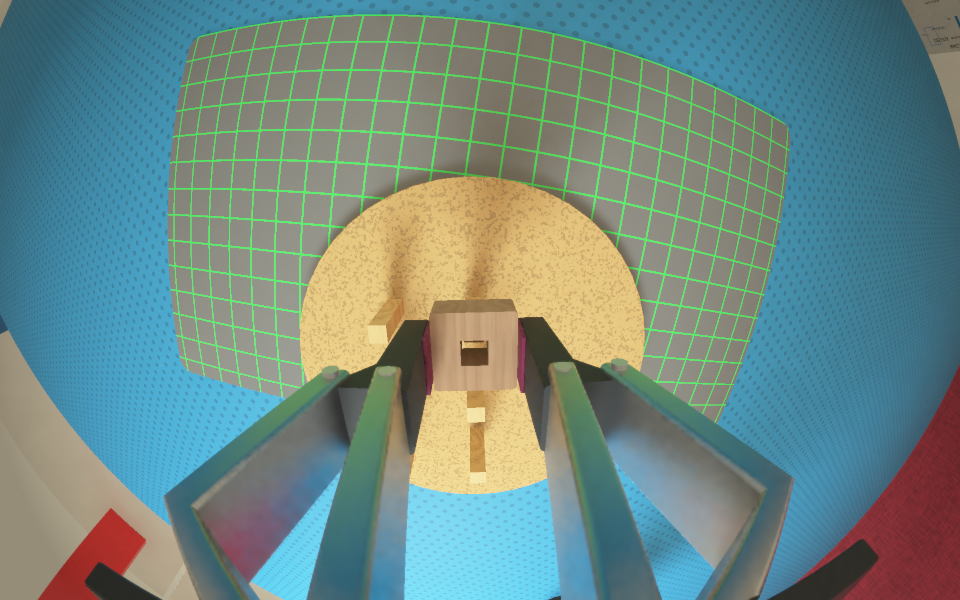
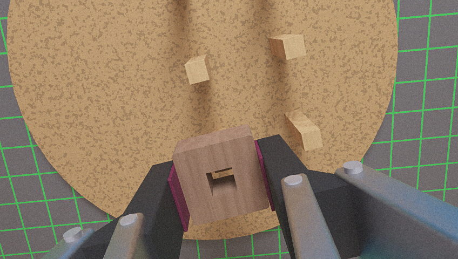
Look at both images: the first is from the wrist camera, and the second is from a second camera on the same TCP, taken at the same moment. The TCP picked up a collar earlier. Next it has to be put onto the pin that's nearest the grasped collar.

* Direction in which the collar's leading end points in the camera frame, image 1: [-0.03, -0.28, 0.96]

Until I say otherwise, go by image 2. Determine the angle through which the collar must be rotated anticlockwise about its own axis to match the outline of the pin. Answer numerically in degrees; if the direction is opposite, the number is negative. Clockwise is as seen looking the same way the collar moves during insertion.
0.0
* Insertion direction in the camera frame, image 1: [-0.03, -0.28, 0.96]
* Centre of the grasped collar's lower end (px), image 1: (474, 336)
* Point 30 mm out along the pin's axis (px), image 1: (474, 367)
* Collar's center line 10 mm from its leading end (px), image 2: (221, 175)
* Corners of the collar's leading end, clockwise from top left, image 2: (176, 141), (248, 123), (264, 189), (196, 206)
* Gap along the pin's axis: 3.6 mm
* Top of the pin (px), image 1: (473, 333)
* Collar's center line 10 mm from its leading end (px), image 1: (474, 346)
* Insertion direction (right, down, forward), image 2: [-0.03, -0.27, 0.96]
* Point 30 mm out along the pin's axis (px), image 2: (222, 194)
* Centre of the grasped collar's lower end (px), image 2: (221, 166)
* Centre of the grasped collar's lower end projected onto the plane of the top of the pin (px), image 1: (474, 333)
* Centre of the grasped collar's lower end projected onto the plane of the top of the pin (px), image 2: (221, 162)
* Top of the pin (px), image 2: (221, 162)

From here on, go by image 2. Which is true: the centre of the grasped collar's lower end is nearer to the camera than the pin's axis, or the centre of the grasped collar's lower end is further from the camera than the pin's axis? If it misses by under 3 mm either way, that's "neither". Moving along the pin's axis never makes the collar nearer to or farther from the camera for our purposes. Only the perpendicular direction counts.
neither
